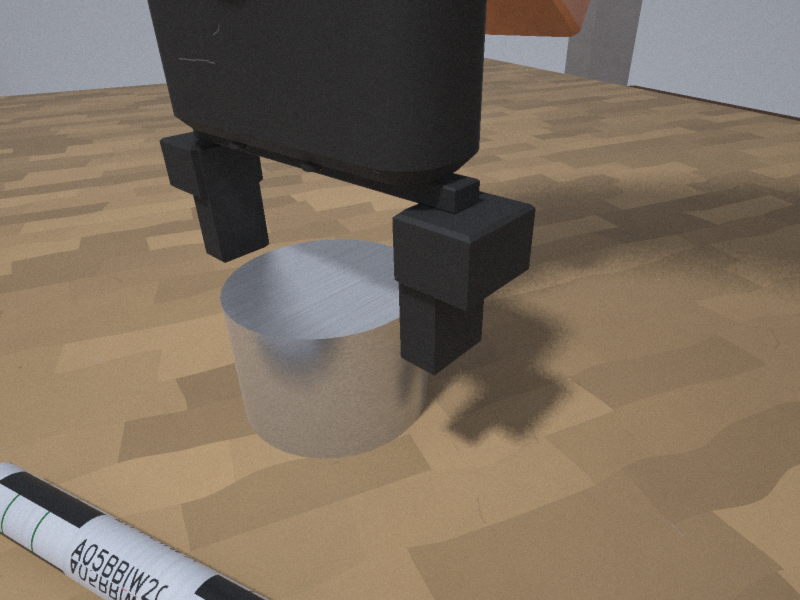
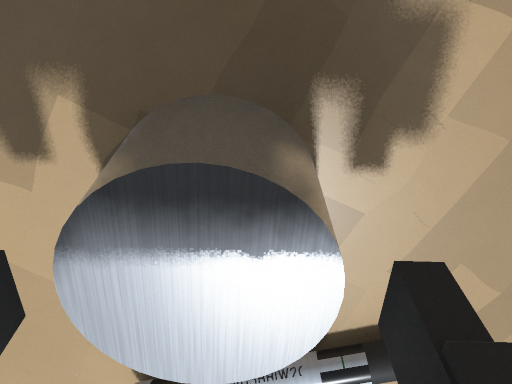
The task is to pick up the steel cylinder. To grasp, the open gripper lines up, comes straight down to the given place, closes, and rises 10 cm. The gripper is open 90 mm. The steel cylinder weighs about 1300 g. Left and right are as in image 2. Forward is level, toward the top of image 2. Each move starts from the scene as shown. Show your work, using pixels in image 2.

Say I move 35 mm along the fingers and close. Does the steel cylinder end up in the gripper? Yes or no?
Open fingertips: (73, 206) and (354, 214)
Their height above the table: 8 mm
Way in: clear.
The fingers overlap it by 39 mm from their tips.
Width at the pads: 67 mm
Once gripped, the pads press on it head-on.
Weight: about 1300 g
Center of mass: (209, 234), 2 mm horizontally from the middle of where it's gripped
The pads can hold that.
Answer: Yes

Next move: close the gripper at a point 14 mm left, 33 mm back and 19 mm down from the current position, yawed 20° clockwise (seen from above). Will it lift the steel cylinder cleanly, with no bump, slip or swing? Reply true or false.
Open fingertips: (33, 283) and (299, 356)
Their height above the table: 23 mm
Way in: clear.
The fingers overlap it by 24 mm from their tips.
They meet a corner or a slope.
That's too steep for friction to hold.
Answer: false

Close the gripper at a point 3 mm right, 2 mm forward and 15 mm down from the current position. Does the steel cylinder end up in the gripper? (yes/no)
Open fingertips: (55, 238) and (382, 247)
Their height above the table: 28 mm
Way in: clear.
The fingers overlap it by 19 mm from their tips.
Width at the pads: 67 mm
Once gripped, the pads press on it head-on.
Weight: about 1300 g
Center of mass: (209, 234), 1 mm horizontally from the middle of where it's gripped
The pads can hold that.
Answer: yes

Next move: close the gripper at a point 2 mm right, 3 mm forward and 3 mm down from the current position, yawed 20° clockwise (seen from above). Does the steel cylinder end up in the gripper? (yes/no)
Open fingertips: (25, 212) and (368, 316)
Their height above the table: 39 mm
Way in: clear.
The fingers overlap it by 7 mm from their tips.
Width at the pads: 67 mm
Once gripped, the pads press on it head-on.
Weight: about 1300 g
Center of mass: (209, 234), 1 mm horizontally from the middle of where it's gripped
The pads can hold that.
Answer: yes
